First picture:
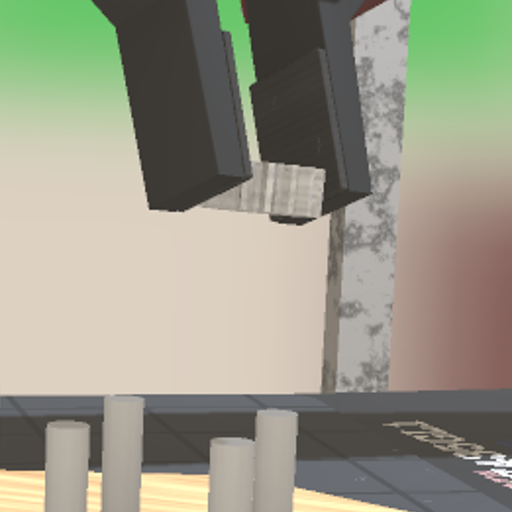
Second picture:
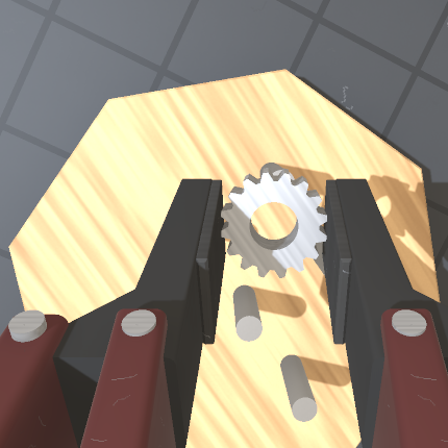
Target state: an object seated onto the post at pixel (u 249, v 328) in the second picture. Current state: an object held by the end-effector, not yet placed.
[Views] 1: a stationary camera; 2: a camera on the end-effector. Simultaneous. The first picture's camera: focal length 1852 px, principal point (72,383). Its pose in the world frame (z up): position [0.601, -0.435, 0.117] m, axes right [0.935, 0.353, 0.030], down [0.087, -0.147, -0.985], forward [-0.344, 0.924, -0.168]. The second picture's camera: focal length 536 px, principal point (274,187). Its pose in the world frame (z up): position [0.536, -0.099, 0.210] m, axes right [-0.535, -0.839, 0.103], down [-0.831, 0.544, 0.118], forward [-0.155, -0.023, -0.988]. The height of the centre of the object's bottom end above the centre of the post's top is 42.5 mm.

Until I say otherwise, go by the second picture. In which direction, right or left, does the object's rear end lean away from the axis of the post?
left
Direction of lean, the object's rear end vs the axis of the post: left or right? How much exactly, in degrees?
left, 6 degrees
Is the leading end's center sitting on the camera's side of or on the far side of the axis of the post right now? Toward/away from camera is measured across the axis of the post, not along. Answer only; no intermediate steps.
camera's side
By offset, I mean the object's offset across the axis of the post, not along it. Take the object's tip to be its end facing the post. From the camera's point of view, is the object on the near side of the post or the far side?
The near side.
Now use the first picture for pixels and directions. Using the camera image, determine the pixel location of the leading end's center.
(259,212)
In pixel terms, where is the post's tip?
(124,398)
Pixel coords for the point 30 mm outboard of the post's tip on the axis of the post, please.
(129,255)
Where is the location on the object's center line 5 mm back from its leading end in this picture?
(262,185)
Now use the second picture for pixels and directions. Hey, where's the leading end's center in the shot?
(273,217)
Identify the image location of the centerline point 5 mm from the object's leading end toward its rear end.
(273,222)
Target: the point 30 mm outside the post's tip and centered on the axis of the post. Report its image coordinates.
(255,372)
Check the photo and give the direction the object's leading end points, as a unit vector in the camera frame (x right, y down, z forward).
[0.00, -0.15, 0.99]
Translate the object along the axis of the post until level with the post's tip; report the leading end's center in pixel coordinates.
(259,193)
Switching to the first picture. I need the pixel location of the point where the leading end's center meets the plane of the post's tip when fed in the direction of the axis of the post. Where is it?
(249,435)
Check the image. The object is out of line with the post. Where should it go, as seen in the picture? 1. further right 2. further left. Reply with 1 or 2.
2
